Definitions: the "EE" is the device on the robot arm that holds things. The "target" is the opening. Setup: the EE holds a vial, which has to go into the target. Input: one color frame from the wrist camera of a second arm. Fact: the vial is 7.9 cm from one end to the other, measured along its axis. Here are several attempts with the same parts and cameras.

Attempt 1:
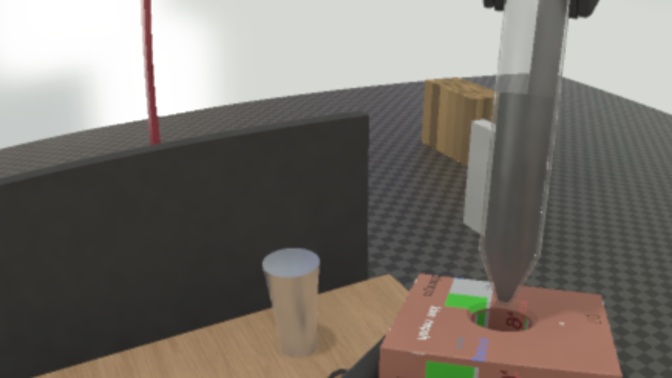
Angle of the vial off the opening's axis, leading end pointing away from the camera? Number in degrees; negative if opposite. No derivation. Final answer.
0
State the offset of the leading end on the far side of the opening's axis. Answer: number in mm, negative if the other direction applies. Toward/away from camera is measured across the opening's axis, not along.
0
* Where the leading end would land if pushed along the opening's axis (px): (502, 315)

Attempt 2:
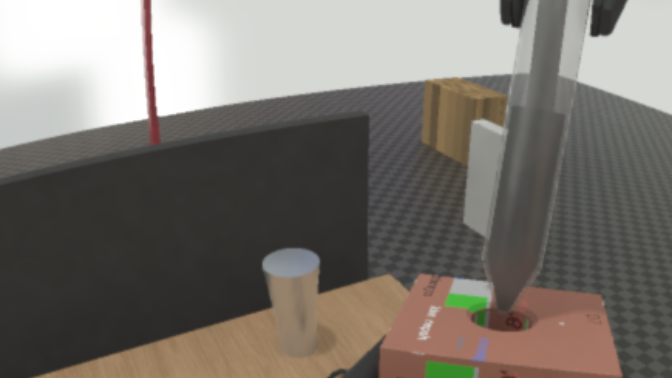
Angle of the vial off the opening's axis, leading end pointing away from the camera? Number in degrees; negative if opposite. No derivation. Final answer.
0
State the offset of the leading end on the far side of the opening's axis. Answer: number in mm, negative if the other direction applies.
2
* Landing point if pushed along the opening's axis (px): (502, 312)

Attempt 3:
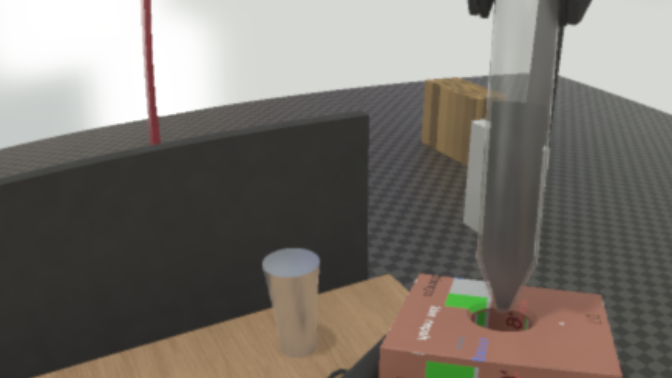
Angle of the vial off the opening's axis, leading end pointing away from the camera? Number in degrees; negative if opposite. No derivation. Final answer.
-1
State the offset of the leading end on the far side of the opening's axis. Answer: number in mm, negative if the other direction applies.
0
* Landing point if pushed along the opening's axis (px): (502, 316)

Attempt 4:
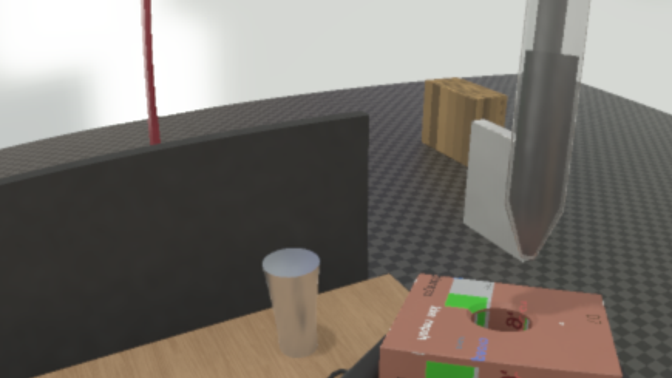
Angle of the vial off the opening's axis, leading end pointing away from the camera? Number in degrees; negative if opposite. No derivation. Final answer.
2
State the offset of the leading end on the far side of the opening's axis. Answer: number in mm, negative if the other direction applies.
6
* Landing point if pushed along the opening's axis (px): (521, 308)

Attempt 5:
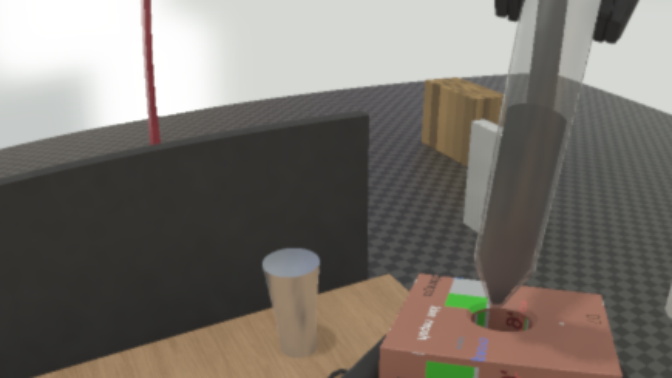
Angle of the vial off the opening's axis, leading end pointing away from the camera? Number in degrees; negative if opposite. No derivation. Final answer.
18
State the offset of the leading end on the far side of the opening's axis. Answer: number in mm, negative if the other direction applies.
1
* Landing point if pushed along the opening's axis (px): (494, 313)
